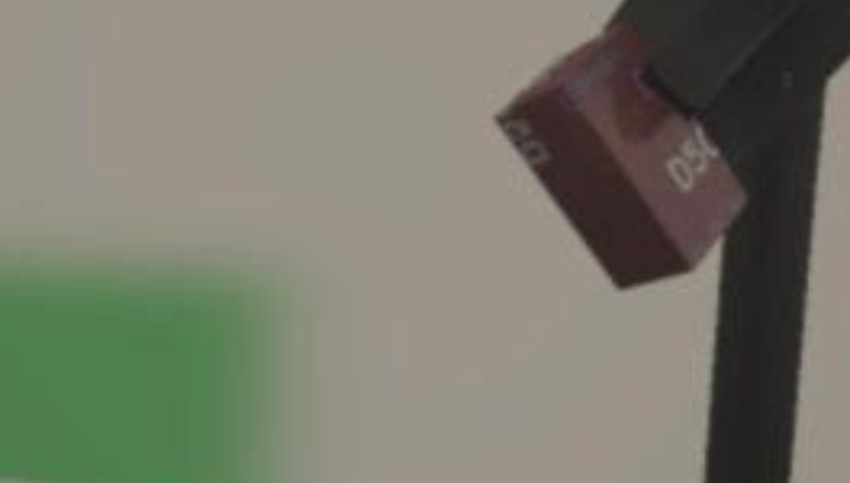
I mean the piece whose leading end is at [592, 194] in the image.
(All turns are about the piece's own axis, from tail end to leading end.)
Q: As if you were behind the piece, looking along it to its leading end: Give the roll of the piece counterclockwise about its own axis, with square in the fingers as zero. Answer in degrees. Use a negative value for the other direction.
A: 18.7
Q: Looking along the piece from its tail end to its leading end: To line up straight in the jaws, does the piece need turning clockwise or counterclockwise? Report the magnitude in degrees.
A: Clockwise, 18.7 degrees
